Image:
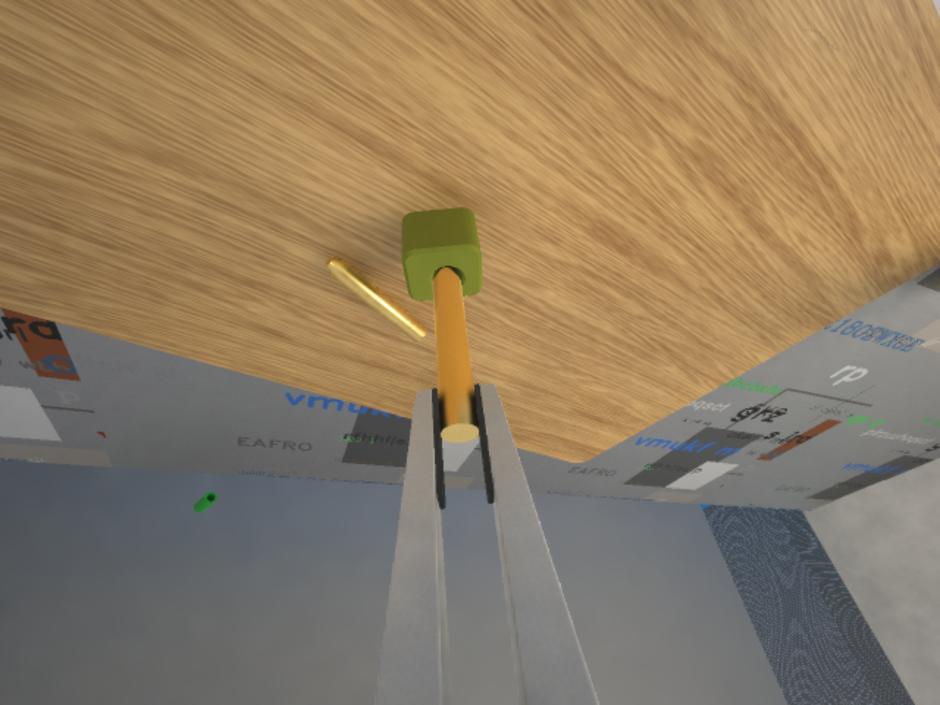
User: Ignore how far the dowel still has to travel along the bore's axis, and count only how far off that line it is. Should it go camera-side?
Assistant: No.

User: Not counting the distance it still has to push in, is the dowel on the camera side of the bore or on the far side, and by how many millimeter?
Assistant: On the camera side, 23.7 mm.

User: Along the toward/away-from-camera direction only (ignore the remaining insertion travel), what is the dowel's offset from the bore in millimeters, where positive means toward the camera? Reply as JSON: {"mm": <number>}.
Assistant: {"mm": 23.7}
